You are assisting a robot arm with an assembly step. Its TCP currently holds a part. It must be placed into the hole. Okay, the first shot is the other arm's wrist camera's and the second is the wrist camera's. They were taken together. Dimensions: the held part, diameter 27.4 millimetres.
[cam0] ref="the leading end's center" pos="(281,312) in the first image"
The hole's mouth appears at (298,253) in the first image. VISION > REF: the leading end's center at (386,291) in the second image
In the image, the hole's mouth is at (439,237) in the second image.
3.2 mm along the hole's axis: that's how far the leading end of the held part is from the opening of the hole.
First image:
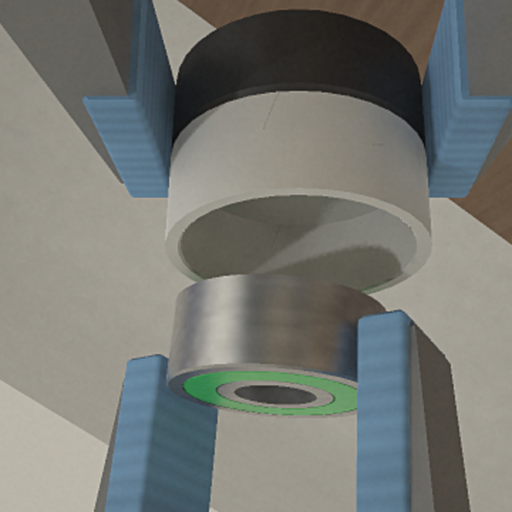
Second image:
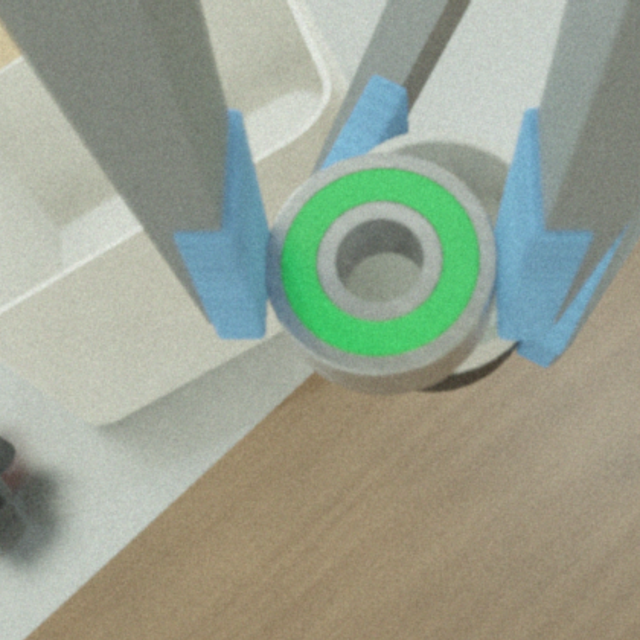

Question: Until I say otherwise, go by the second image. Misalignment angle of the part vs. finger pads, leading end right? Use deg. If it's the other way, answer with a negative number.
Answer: 4.6

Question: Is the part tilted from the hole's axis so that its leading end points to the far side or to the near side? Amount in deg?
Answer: 0.9 deg to the far side

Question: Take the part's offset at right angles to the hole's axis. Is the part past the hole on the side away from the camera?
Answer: No

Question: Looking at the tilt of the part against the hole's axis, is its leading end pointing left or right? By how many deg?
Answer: 4.5 deg right

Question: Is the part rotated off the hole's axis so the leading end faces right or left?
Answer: Right

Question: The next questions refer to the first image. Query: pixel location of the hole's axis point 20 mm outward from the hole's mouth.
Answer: (298,418)

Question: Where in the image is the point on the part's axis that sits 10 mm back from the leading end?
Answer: (276,388)

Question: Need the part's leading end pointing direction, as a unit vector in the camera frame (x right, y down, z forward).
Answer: [0.07, -0.93, 0.35]

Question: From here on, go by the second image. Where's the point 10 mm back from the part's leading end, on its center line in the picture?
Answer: (379,262)

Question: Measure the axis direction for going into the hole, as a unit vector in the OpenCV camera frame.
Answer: [0.03, 0.21, 0.98]

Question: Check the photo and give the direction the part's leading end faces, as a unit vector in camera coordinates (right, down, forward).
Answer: [0.11, 0.21, 0.97]

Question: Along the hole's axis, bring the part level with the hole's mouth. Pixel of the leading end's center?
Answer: (386,299)

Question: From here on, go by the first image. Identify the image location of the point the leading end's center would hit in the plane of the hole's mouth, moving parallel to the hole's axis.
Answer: (282,289)

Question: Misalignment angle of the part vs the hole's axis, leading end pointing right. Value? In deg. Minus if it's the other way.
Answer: 3.8

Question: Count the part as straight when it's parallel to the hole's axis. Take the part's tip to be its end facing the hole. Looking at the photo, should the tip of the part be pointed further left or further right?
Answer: It should be pointed further left.

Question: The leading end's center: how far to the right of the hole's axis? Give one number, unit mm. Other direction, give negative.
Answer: -2.0

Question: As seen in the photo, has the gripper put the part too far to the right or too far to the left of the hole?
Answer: It has put it too far to the left.
